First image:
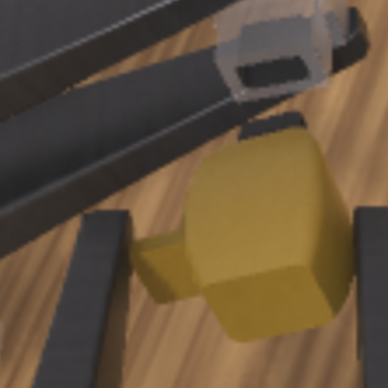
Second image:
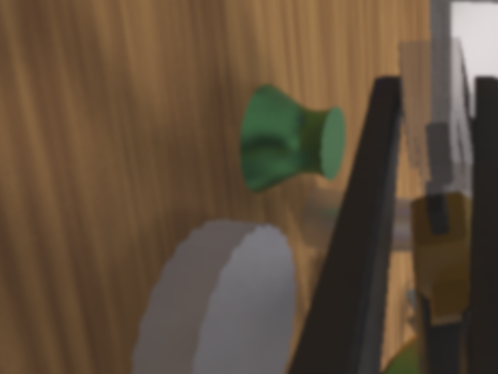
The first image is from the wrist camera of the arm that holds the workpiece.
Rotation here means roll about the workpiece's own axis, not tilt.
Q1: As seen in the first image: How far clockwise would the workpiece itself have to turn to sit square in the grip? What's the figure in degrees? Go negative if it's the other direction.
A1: 18
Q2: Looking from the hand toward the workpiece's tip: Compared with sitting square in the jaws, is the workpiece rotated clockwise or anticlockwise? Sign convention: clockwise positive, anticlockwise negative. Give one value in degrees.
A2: -18
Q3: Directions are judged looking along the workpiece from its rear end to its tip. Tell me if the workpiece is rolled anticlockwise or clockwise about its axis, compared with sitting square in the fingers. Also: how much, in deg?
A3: anticlockwise, 18°
